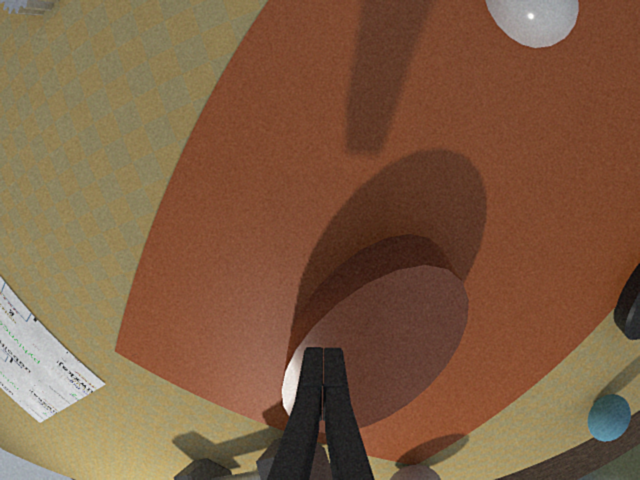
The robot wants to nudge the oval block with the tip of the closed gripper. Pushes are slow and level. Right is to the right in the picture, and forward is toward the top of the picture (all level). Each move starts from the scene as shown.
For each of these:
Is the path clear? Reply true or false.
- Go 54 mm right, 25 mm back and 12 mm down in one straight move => true
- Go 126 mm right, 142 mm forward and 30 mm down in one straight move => true
